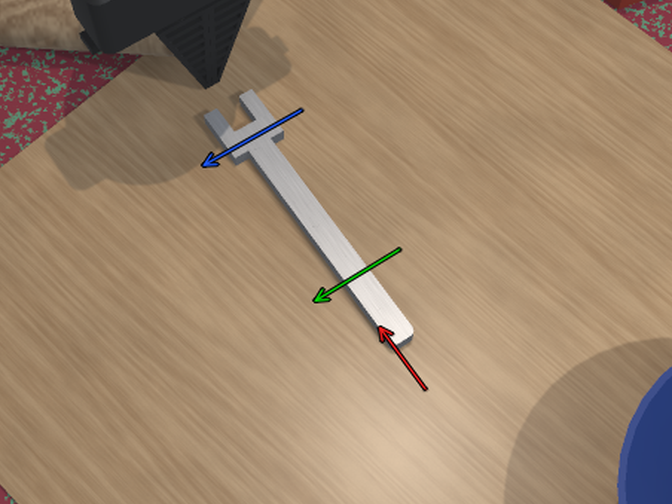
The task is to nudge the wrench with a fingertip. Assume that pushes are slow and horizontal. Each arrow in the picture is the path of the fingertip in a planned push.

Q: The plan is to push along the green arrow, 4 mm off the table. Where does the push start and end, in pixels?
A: From [399, 249] to [315, 300]

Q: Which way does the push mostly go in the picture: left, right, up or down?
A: left

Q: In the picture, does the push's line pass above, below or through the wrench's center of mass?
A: Below it

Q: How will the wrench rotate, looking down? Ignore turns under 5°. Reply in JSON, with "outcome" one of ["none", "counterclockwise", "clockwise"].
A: {"outcome": "clockwise"}
